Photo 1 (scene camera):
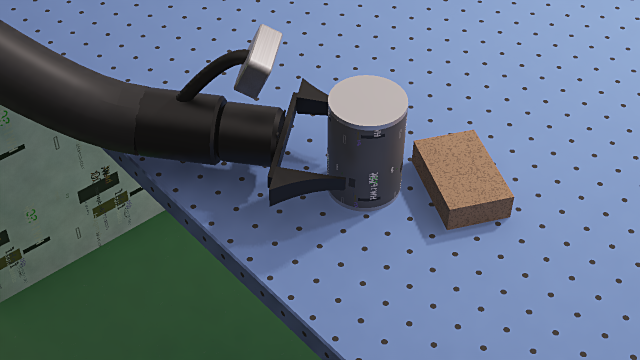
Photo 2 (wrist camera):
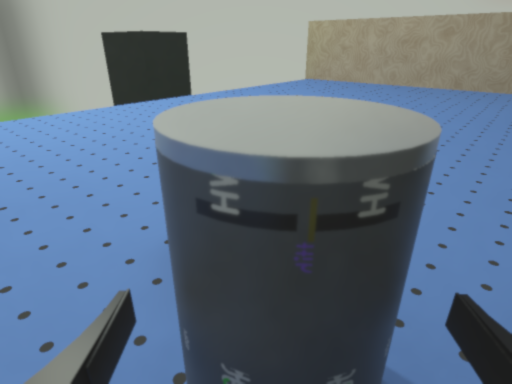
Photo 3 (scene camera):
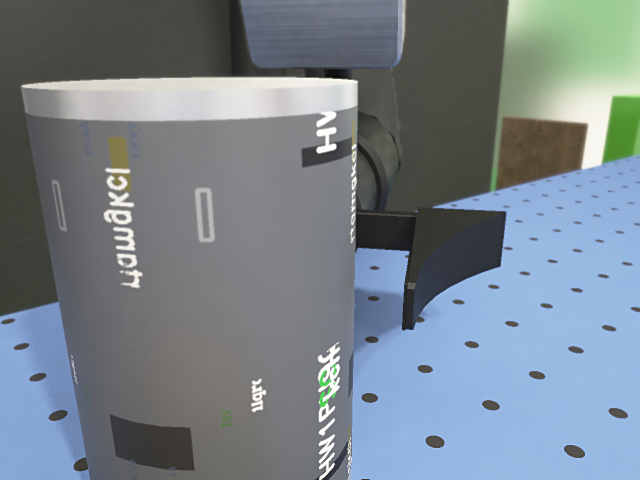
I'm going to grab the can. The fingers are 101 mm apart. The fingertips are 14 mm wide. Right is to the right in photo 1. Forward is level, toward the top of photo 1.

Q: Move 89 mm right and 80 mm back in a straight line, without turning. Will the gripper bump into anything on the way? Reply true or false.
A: true
